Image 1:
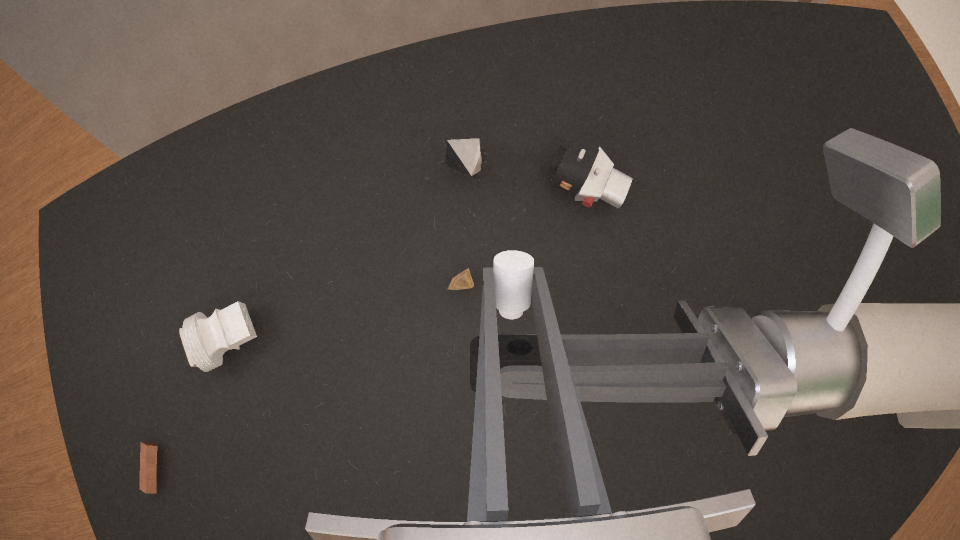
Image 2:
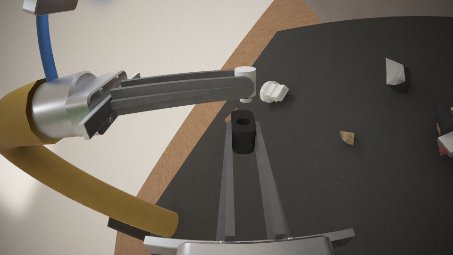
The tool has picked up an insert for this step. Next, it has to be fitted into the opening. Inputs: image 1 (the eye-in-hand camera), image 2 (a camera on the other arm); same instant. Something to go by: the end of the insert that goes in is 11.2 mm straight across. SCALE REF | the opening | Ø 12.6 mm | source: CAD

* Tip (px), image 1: (511, 312)
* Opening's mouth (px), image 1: (519, 347)
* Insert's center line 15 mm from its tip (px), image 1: (512, 285)
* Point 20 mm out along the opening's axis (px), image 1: (521, 312)
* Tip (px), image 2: (246, 100)
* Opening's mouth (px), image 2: (243, 121)
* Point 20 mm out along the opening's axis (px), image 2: (244, 101)
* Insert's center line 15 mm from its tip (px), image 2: (245, 84)
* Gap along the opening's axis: 18.9 mm
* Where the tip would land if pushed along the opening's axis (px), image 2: (245, 119)
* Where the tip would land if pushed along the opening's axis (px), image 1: (509, 344)
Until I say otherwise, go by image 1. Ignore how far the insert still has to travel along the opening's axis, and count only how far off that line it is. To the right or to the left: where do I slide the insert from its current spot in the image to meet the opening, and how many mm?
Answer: To the right, 4.9 mm
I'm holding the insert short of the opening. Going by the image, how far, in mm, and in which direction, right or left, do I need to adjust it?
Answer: 4.9 mm, right
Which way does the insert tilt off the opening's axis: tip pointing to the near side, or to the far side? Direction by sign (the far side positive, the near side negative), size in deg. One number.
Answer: 4
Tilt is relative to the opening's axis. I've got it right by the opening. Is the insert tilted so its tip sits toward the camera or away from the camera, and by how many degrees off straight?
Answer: Tip away from the camera, 4°
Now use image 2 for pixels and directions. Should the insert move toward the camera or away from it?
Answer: toward
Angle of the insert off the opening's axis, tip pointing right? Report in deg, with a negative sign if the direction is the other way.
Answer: 4
